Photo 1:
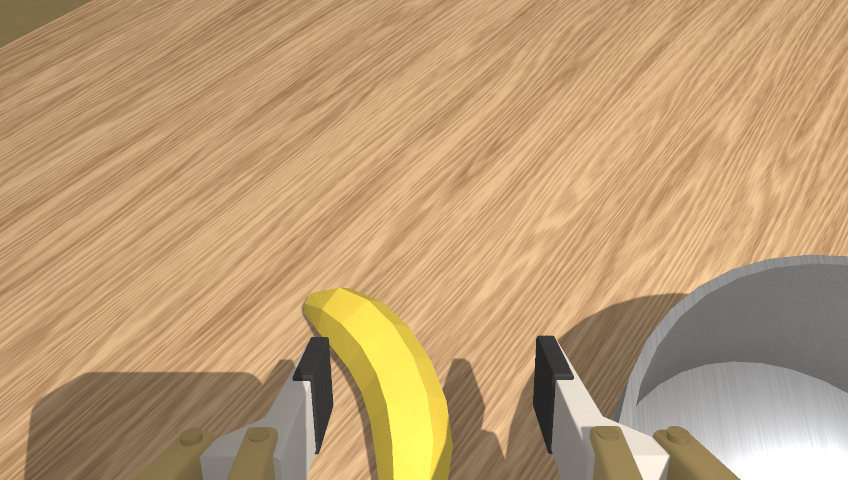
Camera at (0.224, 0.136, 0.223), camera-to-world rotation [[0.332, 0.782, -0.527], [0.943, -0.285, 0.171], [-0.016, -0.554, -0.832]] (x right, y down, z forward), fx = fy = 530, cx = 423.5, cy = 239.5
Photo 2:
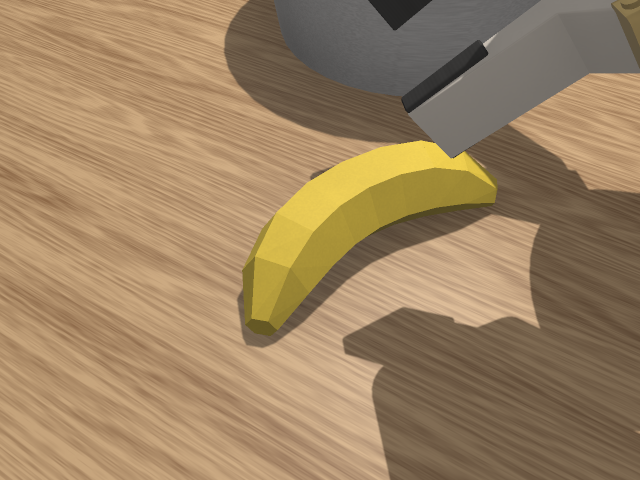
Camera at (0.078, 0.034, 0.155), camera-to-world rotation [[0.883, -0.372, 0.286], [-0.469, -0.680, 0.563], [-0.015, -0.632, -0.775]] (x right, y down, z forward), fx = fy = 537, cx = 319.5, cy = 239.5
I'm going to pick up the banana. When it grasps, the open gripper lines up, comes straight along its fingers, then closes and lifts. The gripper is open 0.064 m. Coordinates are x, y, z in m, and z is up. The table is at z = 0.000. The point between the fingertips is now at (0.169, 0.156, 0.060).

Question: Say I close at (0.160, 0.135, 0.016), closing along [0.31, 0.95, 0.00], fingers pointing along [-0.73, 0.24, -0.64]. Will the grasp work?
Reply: Yes
